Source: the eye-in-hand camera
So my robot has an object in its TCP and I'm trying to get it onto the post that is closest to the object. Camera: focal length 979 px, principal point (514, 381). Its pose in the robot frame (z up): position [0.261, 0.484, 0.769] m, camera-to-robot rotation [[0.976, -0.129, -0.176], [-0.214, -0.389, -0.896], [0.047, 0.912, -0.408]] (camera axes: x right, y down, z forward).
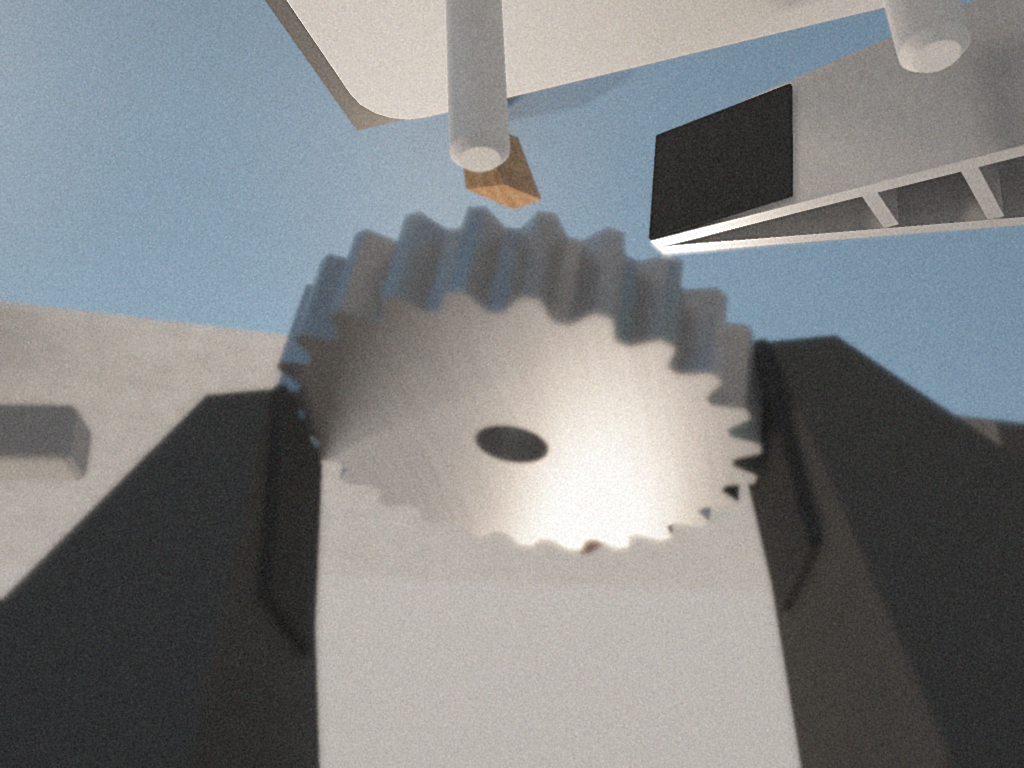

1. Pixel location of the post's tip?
(480, 159)
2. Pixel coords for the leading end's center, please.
(526, 368)
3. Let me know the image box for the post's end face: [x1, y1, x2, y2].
[459, 146, 500, 172]
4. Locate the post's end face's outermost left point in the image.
(459, 160)
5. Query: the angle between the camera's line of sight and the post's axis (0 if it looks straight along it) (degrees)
53°
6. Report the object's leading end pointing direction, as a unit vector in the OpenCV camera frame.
[0.16, -0.83, 0.54]
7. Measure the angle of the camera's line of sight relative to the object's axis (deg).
57°
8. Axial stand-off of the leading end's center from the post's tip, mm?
24.6 mm
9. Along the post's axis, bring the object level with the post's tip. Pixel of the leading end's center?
(513, 142)
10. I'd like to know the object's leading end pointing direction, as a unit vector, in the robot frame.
[0.17, -0.19, -0.97]
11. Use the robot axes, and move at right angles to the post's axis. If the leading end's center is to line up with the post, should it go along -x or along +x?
-x
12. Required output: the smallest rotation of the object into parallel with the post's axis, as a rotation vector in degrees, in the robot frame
[11, 10, 0]
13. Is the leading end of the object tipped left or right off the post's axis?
right
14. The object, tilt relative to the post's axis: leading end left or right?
right
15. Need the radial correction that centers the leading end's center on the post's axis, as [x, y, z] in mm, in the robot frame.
[-3.9, -1.8, 0.0]
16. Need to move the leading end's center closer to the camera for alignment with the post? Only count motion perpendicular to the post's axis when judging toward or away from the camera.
no
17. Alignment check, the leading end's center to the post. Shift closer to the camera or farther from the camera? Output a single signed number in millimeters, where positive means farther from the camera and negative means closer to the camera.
+2.5
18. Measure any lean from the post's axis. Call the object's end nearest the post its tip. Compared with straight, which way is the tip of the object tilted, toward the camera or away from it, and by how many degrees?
Away from the camera, 9°
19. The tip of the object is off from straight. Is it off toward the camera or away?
away
